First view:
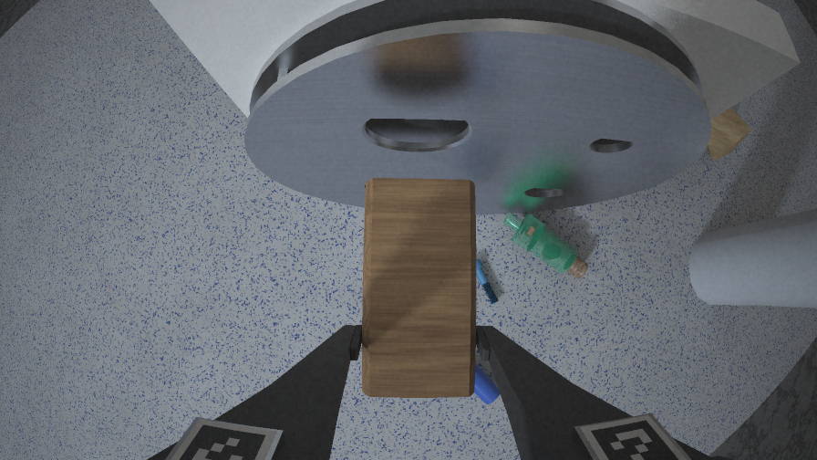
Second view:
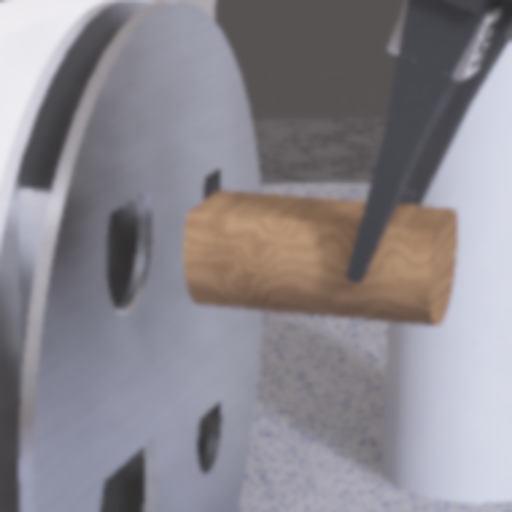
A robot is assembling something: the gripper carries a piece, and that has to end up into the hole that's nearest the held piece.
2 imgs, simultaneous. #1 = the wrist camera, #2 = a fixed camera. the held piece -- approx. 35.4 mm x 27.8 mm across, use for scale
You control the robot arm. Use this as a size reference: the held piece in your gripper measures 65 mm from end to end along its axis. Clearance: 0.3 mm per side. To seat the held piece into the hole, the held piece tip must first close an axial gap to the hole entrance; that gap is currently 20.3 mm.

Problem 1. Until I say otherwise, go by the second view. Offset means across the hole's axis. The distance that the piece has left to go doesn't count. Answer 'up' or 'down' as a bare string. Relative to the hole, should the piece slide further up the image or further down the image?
down
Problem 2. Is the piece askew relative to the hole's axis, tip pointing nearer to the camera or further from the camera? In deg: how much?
0°
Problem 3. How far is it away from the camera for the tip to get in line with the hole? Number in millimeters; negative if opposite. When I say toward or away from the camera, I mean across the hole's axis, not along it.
-0.3
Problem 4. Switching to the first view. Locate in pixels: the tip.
[420, 187]
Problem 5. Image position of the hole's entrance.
[417, 133]
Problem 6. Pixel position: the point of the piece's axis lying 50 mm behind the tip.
[418, 344]
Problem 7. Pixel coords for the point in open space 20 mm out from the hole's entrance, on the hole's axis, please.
[416, 188]
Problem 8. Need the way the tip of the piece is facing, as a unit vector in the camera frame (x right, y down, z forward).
[0.01, -0.99, 0.15]
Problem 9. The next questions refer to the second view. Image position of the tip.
[204, 238]
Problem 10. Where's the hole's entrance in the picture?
[129, 243]
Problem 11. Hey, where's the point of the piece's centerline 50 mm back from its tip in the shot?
[388, 253]
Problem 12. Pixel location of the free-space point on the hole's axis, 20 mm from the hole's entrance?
[201, 249]
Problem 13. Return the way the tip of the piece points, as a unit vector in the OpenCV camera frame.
[-0.97, -0.10, 0.23]
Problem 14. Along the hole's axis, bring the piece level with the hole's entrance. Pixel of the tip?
[130, 232]
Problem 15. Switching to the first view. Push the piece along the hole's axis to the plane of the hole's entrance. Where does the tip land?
[420, 129]
